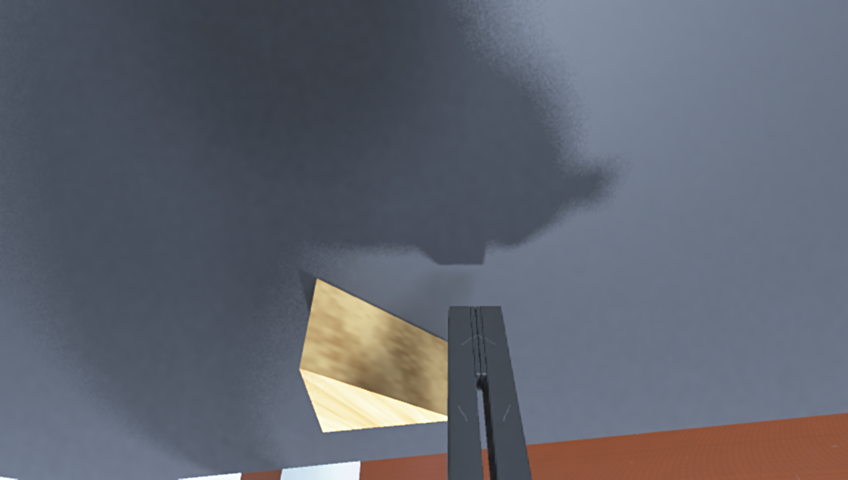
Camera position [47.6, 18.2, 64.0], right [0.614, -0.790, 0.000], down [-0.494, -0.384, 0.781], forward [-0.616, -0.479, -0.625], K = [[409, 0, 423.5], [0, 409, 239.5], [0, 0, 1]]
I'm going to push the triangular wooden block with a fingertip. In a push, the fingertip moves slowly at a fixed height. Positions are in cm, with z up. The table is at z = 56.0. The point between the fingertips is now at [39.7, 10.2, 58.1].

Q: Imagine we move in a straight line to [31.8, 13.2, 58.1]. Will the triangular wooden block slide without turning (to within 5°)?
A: No.

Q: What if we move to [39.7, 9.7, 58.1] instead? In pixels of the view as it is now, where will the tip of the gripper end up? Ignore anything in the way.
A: [486, 321]

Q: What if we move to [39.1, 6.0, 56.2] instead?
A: [536, 311]

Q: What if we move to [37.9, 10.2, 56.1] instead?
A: [434, 285]

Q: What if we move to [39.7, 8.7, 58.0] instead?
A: [508, 328]

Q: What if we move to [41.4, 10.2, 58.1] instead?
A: [514, 293]

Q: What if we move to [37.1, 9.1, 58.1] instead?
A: [446, 354]

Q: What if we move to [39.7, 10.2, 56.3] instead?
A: [468, 269]
